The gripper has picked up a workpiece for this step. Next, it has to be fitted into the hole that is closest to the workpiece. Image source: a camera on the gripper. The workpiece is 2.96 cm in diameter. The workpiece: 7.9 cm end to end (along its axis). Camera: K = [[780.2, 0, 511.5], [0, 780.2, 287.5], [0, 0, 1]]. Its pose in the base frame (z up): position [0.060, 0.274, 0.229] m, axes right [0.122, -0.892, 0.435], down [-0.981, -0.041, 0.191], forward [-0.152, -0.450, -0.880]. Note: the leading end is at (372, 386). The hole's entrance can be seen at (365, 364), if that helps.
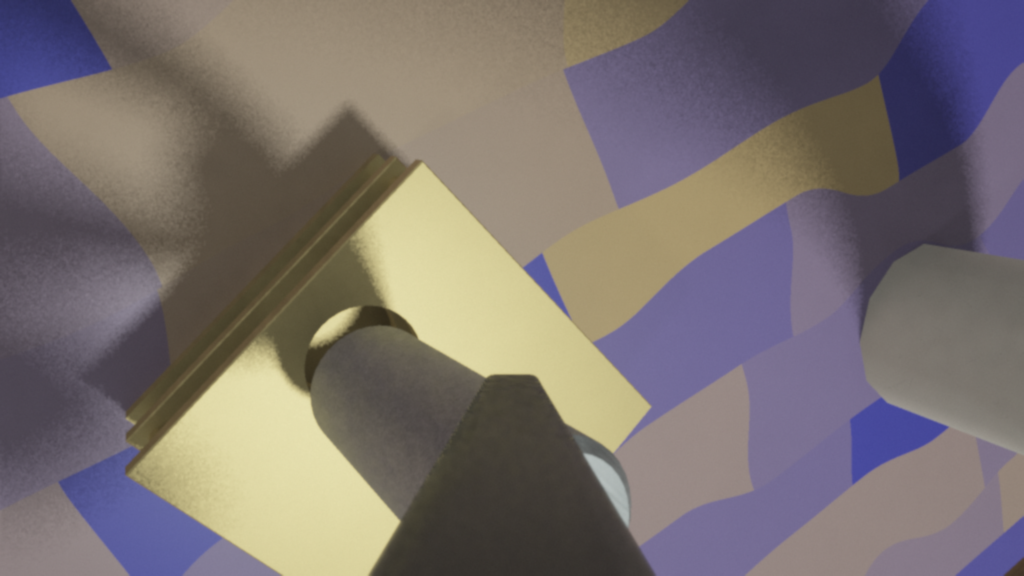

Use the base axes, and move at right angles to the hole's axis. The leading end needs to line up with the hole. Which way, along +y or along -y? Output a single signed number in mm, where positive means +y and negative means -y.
-3.2
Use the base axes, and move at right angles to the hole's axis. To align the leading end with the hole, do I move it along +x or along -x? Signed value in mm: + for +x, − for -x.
0.4
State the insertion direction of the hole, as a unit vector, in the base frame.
[0.00, 0.00, -1.00]
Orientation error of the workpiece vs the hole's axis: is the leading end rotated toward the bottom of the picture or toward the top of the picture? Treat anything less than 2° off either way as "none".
none
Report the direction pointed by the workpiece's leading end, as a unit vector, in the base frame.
[-0.03, 0.06, -1.00]
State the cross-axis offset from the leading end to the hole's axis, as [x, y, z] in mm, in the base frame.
[0.4, -3.2, 0.0]
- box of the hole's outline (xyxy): [304, 305, 421, 421]
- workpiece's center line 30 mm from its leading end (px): (423, 428)
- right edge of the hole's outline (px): (422, 356)
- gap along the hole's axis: 17.5 mm
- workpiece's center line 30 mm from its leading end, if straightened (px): (414, 433)
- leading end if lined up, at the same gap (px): (385, 385)
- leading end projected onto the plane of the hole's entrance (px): (352, 365)
